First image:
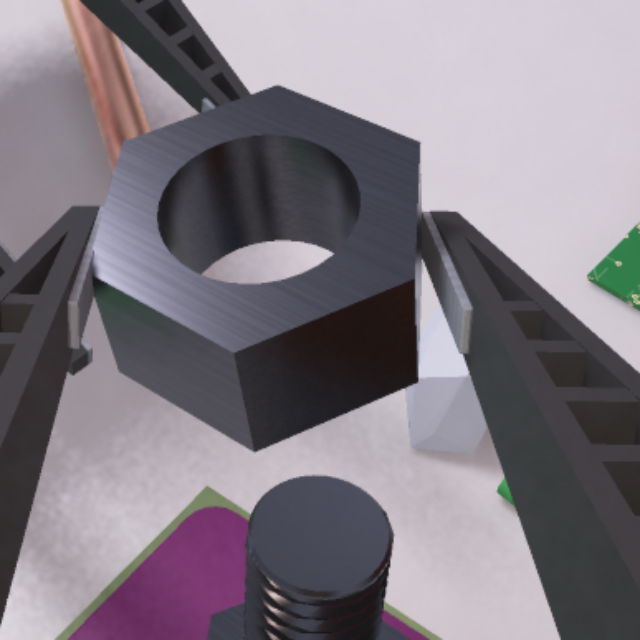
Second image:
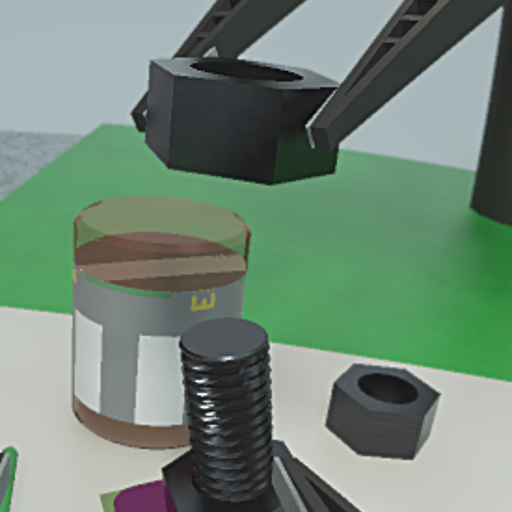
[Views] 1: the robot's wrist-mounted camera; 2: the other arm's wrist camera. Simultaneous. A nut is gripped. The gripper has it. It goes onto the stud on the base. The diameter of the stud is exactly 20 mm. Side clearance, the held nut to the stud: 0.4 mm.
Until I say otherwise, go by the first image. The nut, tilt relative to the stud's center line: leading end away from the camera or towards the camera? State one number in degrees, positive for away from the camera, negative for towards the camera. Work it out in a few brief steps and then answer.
If it were straight, the nut would be seen about 46° from end-on
It's seen about 39° from end-on
Its back end leans 46 - 39 = 7° towards the camera, so its leading end points away from the camera
=> 7

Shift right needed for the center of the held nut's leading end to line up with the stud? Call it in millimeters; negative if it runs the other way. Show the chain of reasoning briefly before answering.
Leading end at [275, 310], stud at [320, 531]
Gap along the axis ≈ 40.5 mm
Pushed straight on, it lands at [265, 530]
Its miss has a component of 54.8 px left
Scale that way ≈ 7.58 px/mm
Offset = 54.8 / 7.58 = 7.2 mm
=> 7.2

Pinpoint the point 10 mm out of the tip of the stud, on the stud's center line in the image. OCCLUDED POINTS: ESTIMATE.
[324, 483]

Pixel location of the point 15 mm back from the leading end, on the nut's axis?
[260, 218]

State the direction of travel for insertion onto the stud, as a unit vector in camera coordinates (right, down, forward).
[-0.02, 0.78, 0.63]

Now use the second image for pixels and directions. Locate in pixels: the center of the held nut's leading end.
[238, 157]

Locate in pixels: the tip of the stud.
[223, 336]

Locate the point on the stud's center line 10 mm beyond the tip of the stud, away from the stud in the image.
[220, 294]

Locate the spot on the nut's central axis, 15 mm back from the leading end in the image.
[245, 81]

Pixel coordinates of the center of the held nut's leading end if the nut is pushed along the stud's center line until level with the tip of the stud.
[251, 344]

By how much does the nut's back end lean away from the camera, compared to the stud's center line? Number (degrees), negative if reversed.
1
